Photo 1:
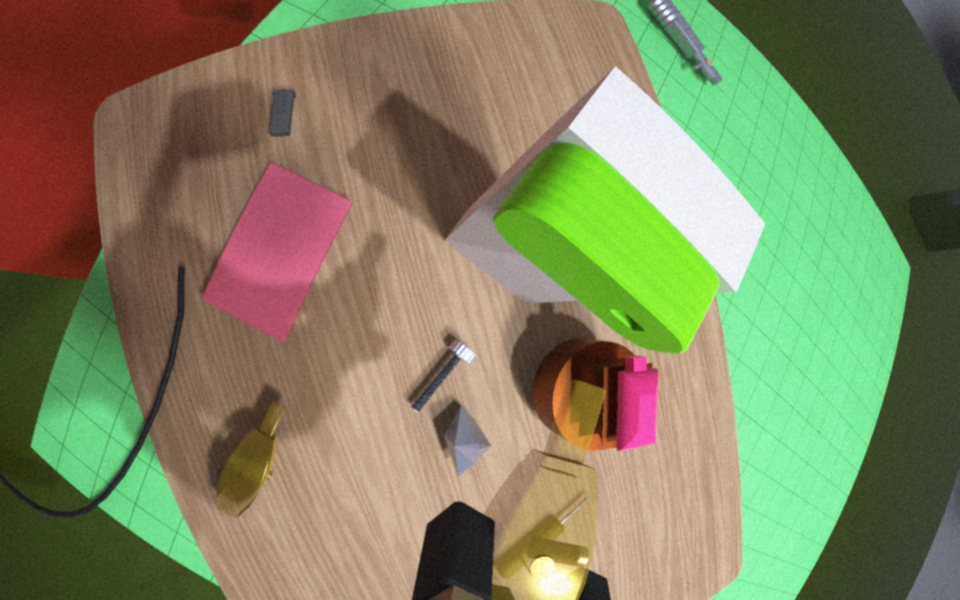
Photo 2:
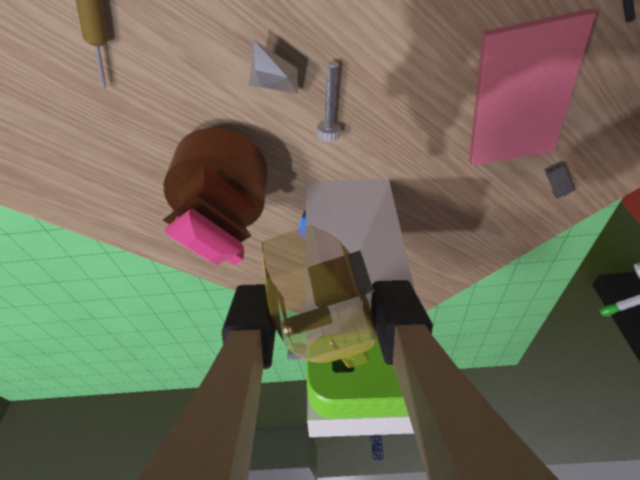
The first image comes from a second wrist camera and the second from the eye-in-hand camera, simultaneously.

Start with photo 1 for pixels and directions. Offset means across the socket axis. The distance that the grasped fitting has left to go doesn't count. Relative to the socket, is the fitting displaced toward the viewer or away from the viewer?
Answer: Toward the viewer
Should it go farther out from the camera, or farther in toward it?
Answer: Farther out from the camera, 7.7 mm.
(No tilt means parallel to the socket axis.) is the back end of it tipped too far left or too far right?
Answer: right
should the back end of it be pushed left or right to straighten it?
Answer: left
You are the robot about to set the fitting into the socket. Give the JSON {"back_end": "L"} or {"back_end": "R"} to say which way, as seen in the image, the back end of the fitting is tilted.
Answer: {"back_end": "R"}
